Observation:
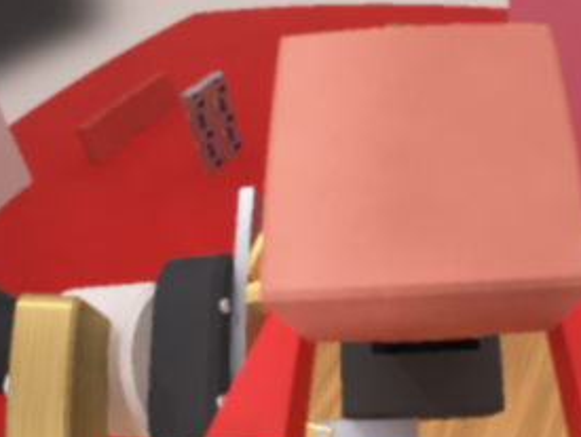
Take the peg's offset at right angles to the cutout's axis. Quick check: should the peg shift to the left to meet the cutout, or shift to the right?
It should shift to the left.
